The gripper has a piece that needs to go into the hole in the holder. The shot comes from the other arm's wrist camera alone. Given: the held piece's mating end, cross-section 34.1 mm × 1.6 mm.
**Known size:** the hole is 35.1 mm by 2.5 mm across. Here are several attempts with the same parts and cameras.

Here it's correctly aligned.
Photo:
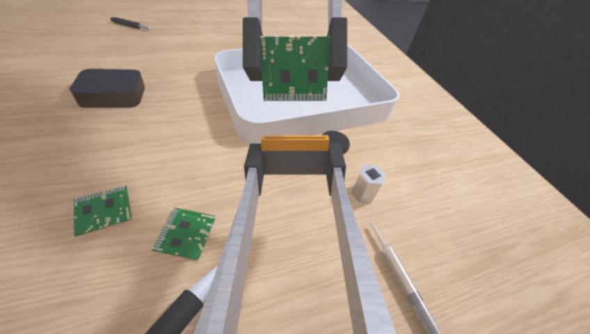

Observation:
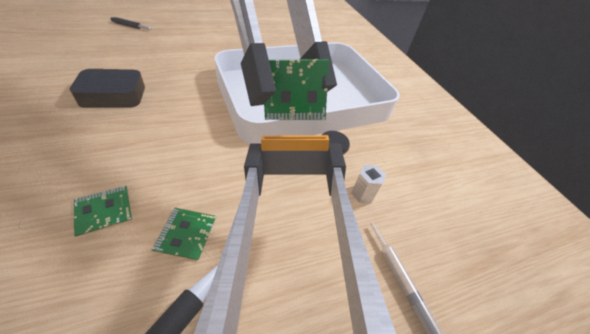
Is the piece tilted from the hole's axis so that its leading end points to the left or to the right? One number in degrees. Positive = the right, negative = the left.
0
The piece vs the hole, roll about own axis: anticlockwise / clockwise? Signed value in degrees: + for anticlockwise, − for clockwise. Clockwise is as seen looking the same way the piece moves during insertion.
0
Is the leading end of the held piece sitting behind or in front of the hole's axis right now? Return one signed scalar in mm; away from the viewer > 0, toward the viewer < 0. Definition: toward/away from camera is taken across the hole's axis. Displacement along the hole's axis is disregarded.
0.0
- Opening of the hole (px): [294, 137]
